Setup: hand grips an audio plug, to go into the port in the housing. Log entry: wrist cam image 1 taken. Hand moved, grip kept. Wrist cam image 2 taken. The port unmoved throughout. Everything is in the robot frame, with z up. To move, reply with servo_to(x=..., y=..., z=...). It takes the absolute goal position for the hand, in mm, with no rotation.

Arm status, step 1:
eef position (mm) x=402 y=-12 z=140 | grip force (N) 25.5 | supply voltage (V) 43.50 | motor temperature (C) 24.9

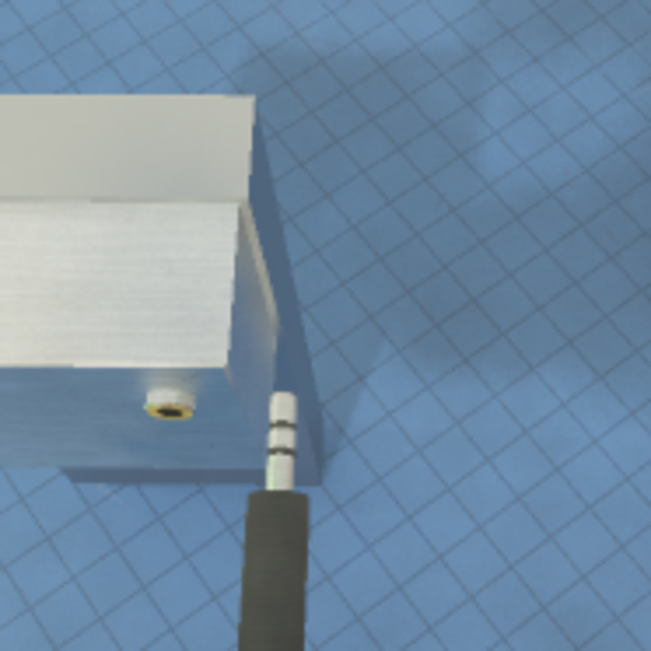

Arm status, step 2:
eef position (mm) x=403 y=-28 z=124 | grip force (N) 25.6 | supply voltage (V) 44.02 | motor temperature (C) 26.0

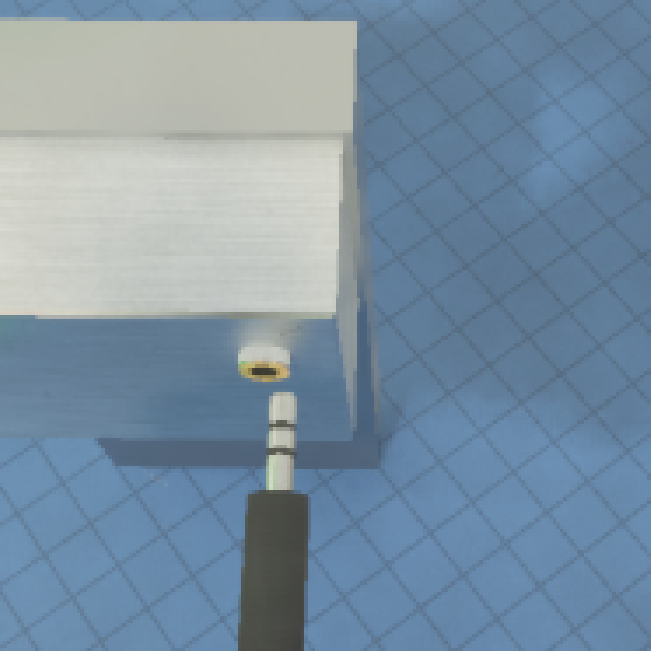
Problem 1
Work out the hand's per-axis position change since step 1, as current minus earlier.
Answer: x=1 y=-16 z=-16
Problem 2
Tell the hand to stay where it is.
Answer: servo_to(x=403, y=-28, z=124)
